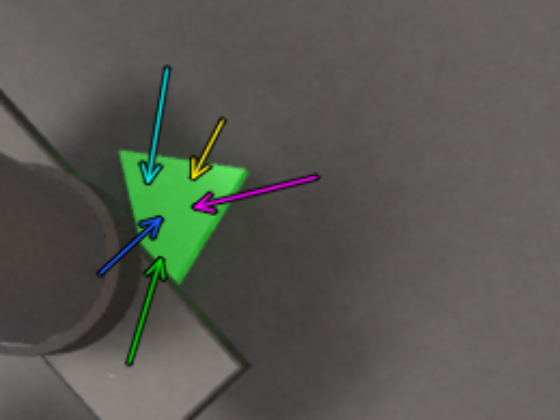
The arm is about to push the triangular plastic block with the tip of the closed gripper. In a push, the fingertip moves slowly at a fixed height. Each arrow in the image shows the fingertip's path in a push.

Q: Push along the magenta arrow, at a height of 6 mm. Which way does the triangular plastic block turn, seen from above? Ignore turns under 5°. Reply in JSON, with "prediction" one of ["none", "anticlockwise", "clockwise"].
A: {"prediction": "anticlockwise"}
